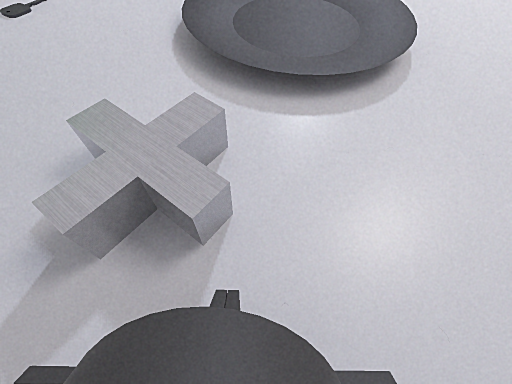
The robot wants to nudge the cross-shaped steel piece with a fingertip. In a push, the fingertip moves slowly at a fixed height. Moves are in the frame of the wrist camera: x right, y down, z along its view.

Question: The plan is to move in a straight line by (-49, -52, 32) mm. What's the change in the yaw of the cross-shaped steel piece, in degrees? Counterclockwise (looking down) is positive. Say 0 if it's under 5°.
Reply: 0

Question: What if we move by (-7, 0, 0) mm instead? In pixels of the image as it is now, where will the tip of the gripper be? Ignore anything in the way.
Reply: (211, 301)

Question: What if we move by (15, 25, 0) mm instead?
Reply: (261, 355)

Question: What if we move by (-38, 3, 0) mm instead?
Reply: (144, 308)

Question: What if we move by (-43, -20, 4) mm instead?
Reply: (138, 255)

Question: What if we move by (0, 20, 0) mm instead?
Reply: (227, 345)

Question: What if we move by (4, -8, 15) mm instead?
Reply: (238, 274)
